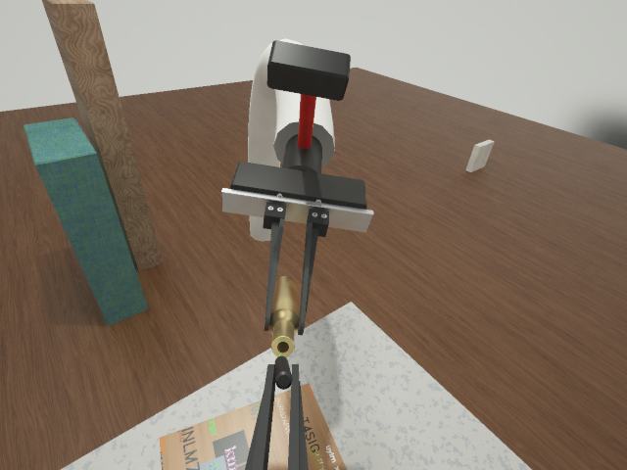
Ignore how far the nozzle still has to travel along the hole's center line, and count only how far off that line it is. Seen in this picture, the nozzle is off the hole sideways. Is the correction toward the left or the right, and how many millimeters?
Toward the right, 1.3 mm
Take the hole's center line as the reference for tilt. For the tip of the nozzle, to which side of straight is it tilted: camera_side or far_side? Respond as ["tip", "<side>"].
["tip", "far_side"]
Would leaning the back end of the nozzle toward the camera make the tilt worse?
Yes
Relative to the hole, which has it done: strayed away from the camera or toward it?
away
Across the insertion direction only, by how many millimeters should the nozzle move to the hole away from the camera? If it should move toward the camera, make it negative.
-1.0 mm
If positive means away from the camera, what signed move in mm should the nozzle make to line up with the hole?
-1.0 mm
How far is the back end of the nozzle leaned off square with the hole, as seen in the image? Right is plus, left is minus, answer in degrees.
2°
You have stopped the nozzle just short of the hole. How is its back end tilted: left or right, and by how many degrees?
Right, 2°
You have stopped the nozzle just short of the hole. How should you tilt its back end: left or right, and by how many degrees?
Left, 2°
